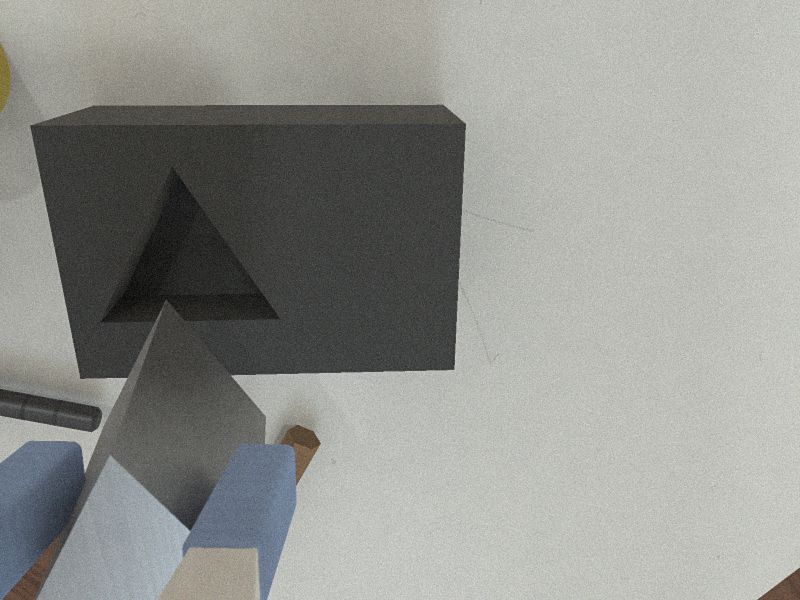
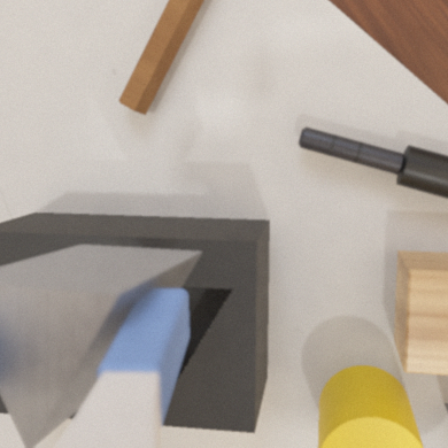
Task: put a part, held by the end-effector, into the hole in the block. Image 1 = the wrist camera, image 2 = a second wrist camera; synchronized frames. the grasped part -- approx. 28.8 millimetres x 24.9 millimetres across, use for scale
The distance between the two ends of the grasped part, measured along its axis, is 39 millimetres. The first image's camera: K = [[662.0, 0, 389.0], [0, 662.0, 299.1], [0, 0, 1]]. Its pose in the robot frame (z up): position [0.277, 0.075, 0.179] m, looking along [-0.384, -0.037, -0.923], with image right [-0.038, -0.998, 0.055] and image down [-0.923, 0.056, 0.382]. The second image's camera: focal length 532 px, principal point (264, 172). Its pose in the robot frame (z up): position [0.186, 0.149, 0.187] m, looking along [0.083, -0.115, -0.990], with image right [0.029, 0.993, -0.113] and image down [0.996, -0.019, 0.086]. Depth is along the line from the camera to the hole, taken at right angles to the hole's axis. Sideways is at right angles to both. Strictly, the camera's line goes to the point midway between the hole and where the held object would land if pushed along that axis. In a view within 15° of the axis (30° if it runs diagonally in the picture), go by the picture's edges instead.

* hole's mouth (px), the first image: (185, 272)
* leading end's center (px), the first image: (179, 384)
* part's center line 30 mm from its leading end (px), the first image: (148, 507)
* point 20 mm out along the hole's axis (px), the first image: (156, 315)
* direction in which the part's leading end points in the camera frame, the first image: [-0.14, -0.44, 0.89]
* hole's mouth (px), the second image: (165, 324)
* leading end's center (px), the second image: (140, 285)
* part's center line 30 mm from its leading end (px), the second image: (64, 324)
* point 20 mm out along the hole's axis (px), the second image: (138, 358)
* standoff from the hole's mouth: 16.0 mm
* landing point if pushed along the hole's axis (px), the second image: (161, 266)
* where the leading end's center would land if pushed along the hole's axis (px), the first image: (198, 343)
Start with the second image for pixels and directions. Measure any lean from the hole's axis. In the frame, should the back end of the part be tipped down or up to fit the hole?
down
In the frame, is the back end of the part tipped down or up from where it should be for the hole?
up
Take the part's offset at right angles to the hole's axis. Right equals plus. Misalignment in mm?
-0.8 mm
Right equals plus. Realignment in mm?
0.8 mm
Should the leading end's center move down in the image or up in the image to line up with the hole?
down
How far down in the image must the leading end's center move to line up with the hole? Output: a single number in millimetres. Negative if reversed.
15.0
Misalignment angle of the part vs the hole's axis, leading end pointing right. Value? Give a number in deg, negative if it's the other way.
5
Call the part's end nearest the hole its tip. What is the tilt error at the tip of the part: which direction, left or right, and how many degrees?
Right, 5°
